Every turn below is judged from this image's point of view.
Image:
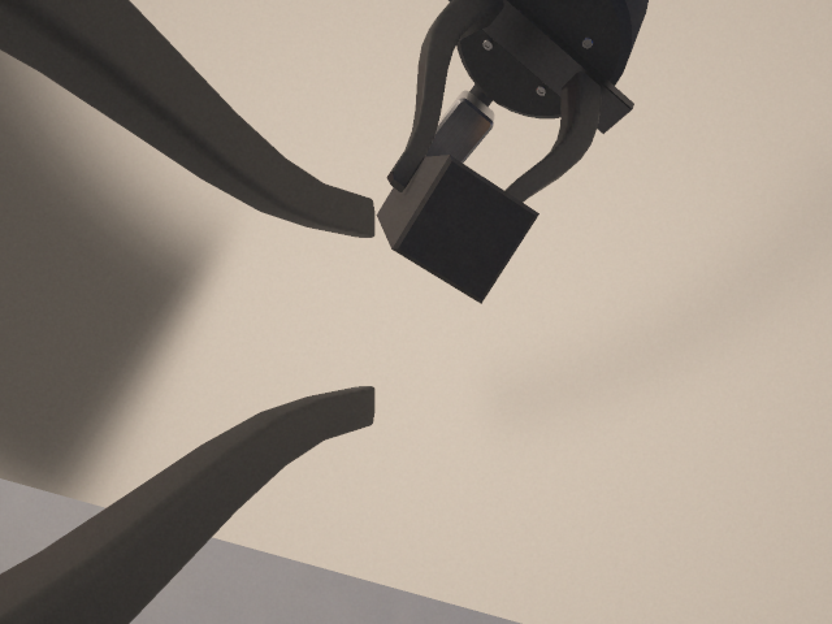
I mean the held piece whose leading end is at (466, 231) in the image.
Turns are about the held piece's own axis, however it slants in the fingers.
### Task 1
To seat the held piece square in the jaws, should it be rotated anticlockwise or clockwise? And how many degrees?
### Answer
Clockwise, 5.4 degrees
